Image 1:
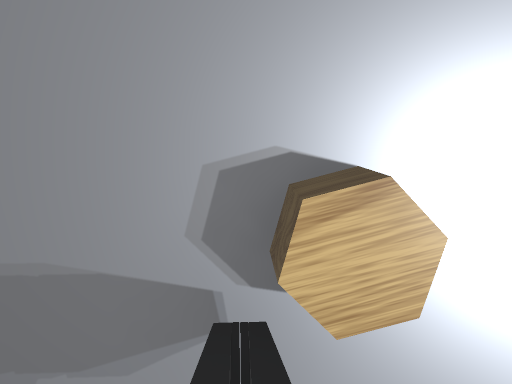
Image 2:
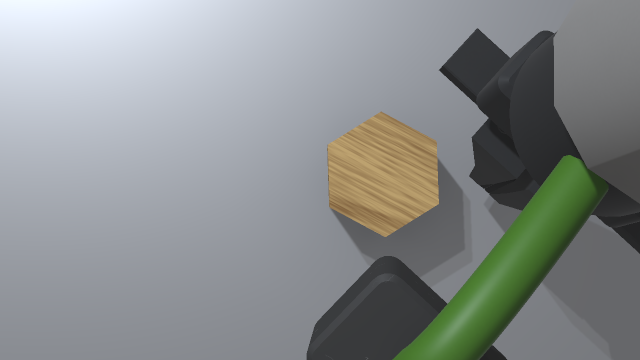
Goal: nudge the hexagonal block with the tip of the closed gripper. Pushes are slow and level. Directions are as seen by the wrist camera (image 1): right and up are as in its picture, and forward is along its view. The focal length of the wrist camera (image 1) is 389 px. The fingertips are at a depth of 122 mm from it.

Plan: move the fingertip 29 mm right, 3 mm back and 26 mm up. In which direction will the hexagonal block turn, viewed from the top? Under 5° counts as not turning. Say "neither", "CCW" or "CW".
neither

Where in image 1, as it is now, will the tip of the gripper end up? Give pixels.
[334, 256]
